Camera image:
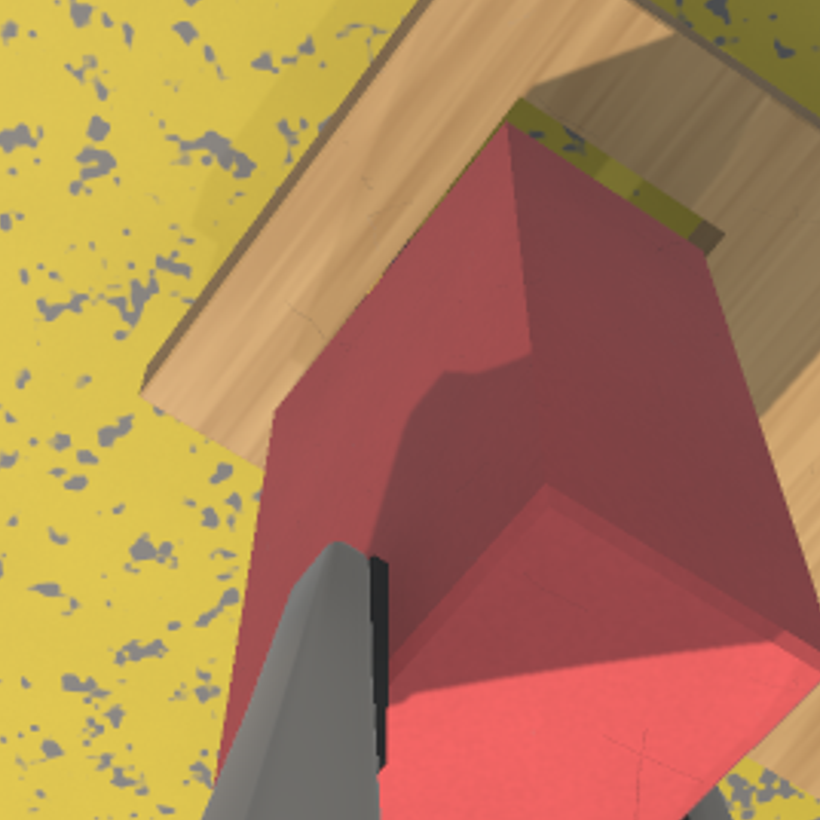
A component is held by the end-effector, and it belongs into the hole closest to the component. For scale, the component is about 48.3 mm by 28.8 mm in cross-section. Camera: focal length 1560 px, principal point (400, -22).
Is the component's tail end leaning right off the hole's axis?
No
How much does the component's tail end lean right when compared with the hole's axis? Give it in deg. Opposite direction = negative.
-2
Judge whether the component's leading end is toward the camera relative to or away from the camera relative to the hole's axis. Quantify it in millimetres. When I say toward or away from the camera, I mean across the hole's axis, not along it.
2.0 mm toward
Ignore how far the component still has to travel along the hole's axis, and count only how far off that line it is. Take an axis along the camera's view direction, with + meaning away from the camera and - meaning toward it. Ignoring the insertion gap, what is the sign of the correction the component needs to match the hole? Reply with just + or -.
+
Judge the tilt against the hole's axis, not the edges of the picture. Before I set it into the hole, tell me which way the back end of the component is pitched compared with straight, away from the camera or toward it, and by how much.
Away from the camera by 2°
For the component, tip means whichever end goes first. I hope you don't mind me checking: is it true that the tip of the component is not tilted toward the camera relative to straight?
No
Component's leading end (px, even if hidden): (483, 328)
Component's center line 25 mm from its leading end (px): (490, 455)
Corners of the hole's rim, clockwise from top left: (519, 96), (726, 233), (482, 525), (281, 404)
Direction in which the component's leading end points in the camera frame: [0.02, -0.33, 0.94]
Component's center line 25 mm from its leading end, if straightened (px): (497, 447)
